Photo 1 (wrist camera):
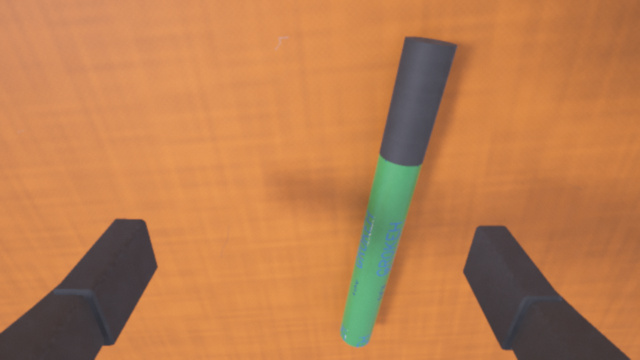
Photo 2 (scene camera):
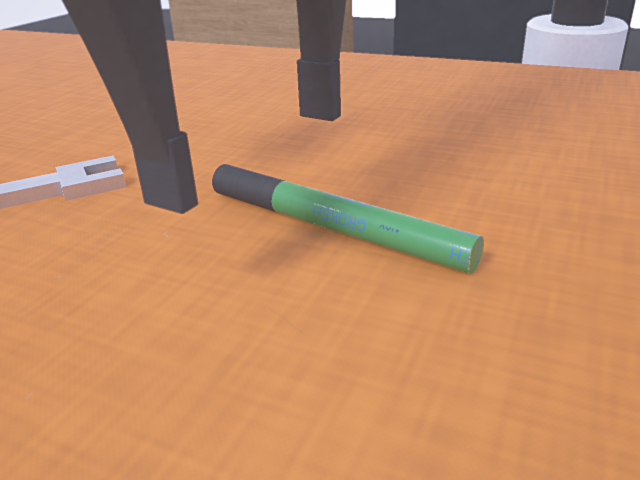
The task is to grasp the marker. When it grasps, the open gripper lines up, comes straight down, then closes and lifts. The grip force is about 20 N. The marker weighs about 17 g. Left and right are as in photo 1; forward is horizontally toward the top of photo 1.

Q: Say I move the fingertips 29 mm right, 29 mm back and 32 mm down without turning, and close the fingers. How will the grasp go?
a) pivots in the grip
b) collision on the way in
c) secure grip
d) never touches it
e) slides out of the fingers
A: e

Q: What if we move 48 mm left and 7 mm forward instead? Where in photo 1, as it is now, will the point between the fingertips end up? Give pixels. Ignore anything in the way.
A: (139, 228)
